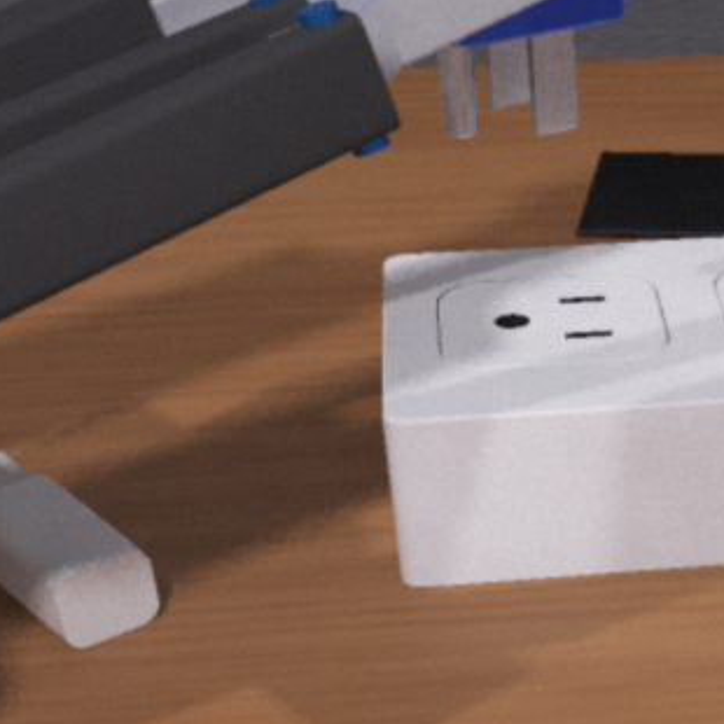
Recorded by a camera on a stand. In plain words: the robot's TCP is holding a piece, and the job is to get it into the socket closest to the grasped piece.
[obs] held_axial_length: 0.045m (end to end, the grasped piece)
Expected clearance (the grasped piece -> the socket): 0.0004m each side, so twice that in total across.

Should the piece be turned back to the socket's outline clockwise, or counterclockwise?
clockwise
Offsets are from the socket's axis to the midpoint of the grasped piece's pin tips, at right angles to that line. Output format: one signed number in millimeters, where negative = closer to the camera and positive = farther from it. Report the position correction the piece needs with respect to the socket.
6.6
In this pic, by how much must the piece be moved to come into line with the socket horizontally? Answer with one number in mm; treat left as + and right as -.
-5.5 mm
